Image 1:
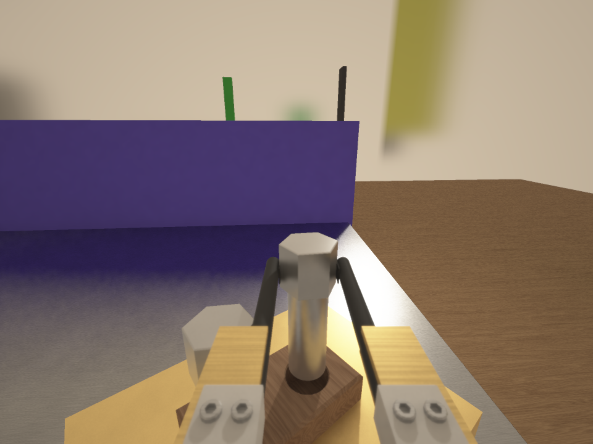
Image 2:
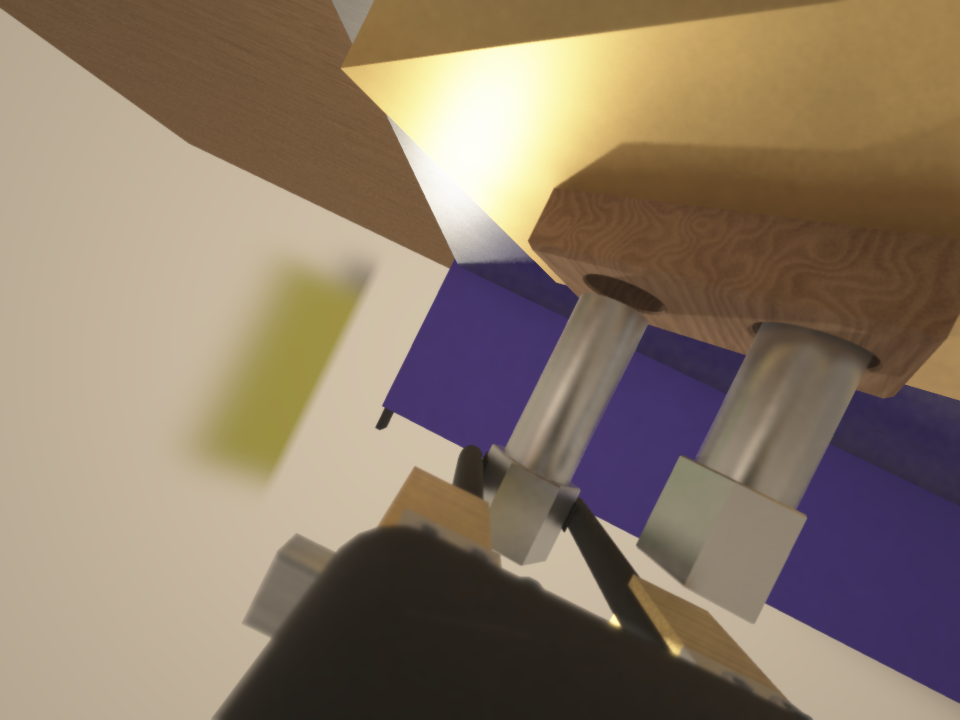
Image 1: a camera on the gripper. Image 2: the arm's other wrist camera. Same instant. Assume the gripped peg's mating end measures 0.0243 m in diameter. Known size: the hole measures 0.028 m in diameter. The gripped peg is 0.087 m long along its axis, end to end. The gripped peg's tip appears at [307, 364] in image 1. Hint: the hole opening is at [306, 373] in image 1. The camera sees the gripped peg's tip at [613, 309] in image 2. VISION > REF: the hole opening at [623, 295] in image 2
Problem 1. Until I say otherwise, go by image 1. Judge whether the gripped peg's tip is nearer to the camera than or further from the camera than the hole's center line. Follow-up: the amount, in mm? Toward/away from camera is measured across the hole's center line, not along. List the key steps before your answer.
Image 1: tip at [307, 364], hole at [306, 373]
Image 2: tip at [613, 309], hole at [623, 295]
Let g be the gap along the axis, d the offset away from image 1's camera, and s the offset to the right in image 1
s ≈ 0.0 mm
In image 1 it looks 5.4 mm out along the axis: 0.66 g + 0.75 d = 5.4
In image 2 it looks 5.5 mm out along the axis: 0.96 g + 0.25 d - 0.07 s = 5.5
Solving: g = 5.0 mm, d = 2.8 mm
Final answer: 2.8 mm further
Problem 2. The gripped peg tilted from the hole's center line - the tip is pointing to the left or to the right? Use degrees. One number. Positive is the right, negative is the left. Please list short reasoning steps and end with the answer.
Tip at [307, 364]
50 mm back along its center line: [308, 299]
If it were straight, that would be at [308, 299]
The difference has a component of 0.0 px to the left
At about 1.69 px/mm, that's 0.0 / 1.69 = 0.0 mm
Its tail end leans asin(0.0 / 50) = 0° that way
Final answer: 0
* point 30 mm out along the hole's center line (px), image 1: [307, 336]
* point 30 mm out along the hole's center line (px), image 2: [583, 375]
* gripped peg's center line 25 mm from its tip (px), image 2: [581, 374]
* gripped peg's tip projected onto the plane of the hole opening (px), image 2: [620, 296]
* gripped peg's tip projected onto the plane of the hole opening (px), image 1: [306, 370]
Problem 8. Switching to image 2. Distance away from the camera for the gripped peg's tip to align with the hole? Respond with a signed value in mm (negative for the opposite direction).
-2.6
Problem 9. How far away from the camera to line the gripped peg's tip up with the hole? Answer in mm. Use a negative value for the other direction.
-2.6
